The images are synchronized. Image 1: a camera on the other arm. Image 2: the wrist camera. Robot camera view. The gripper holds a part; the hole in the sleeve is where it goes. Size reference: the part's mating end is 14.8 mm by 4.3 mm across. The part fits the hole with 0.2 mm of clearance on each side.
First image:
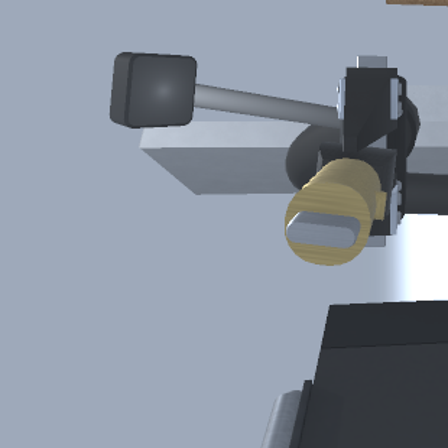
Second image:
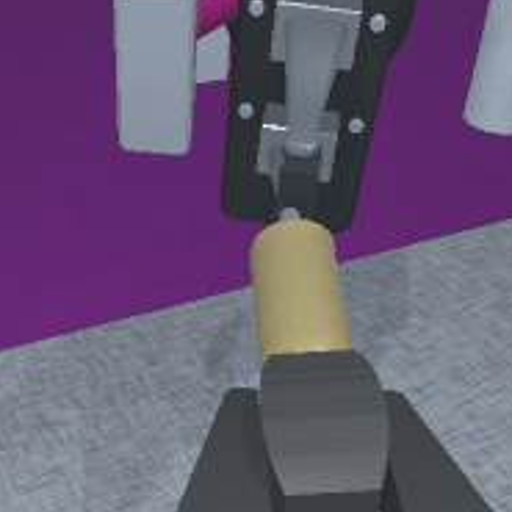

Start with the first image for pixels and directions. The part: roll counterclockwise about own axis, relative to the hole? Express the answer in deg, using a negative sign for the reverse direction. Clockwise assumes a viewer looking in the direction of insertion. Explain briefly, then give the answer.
Across its leading end, its midline runs from [287, 231] to [354, 239]
Matched to the hole, that would run from [286, 235] to [354, 234]
So it's rolled about 8° counterclockwise
So: 8

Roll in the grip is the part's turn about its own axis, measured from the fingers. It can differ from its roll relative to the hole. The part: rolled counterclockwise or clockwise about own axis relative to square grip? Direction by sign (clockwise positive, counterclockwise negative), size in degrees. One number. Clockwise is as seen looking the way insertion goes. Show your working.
Across its leading end, its midline runs from [287, 231] to [354, 239]
Square in the fingers, that would run from [286, 235] to [354, 235]
So it's rolled about 7° counterclockwise
So: -7

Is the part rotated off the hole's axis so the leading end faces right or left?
Left

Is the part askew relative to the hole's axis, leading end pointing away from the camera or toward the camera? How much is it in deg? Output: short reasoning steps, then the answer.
Leading end at [320, 235]
50 mm back along its center line: [351, 183]
If it were straight, that would be at [344, 157]
The difference has a component of 23.9 px away from the camera
At about 3.17 px/mm, that's 23.9 / 3.17 = 7.5 mm
Its tail end leans asin(7.5 / 50) = 9° that way, so its leading end points toward the camera
So: Toward, 9°
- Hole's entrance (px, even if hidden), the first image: [397, 331]
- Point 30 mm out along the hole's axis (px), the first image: [395, 235]
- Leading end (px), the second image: [289, 235]
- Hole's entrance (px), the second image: [293, 224]
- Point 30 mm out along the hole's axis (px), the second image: [284, 296]
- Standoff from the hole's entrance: 28.8 mm
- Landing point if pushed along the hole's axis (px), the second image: [297, 168]
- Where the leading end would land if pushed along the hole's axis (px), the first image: [291, 328]

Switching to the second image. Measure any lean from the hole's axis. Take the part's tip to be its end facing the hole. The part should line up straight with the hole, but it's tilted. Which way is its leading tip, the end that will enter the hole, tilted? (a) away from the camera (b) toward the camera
b

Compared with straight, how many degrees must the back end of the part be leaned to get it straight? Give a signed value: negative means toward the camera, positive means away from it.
-3°
